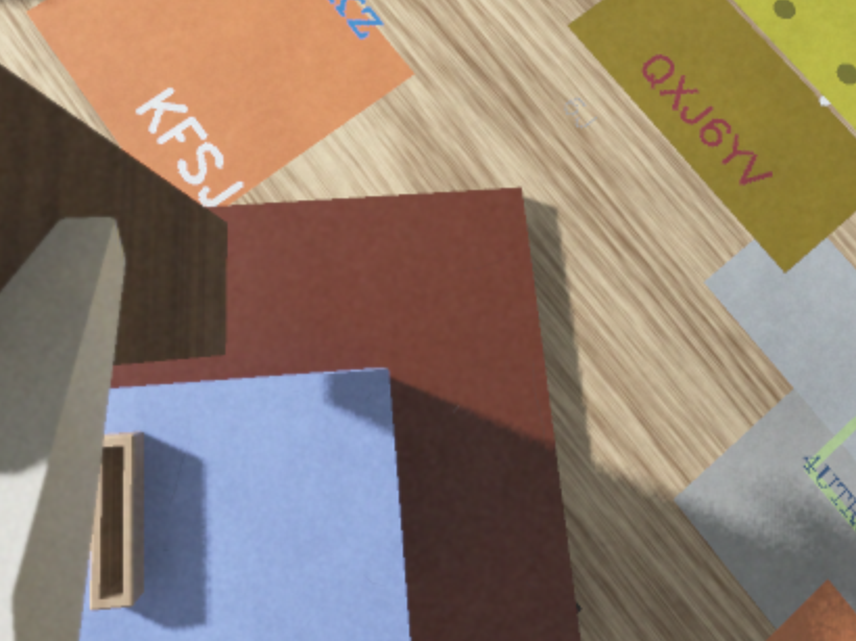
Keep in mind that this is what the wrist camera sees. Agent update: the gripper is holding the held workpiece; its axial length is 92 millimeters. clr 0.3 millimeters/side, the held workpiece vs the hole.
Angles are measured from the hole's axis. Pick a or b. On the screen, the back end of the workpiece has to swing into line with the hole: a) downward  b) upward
b
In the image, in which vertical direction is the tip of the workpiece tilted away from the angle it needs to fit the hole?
Up
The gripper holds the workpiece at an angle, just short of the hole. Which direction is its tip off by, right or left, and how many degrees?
Right, 5 degrees
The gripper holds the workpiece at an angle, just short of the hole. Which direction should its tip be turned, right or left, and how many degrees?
Left, 5 degrees
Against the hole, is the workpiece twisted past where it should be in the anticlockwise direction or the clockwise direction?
clockwise
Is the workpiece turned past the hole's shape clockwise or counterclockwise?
clockwise
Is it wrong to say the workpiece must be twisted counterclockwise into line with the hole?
No
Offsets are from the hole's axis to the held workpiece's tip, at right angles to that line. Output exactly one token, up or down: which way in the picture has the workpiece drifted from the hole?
up
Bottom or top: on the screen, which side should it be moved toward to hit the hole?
bottom
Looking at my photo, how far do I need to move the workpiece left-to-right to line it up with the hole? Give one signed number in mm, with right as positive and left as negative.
-15.9 mm
